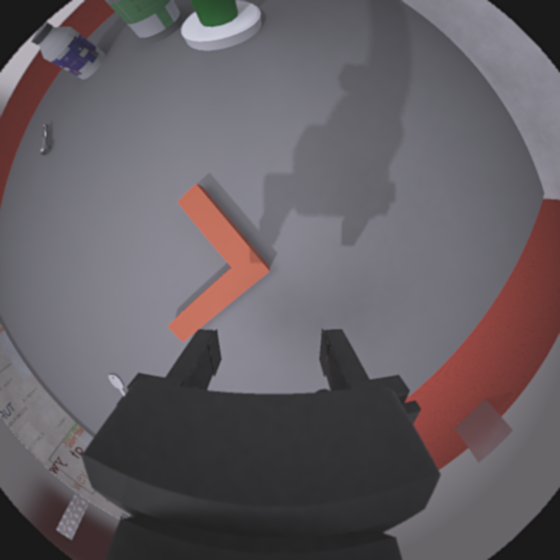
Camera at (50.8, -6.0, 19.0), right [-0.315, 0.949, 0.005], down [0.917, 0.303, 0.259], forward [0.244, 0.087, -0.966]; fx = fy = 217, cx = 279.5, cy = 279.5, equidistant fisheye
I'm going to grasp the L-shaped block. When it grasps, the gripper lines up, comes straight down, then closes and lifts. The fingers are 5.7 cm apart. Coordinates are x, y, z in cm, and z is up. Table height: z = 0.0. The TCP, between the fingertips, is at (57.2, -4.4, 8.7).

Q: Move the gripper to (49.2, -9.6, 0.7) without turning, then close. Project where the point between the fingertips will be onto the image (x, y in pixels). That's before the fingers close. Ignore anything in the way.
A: (243, 191)

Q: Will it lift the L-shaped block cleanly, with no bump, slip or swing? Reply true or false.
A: false
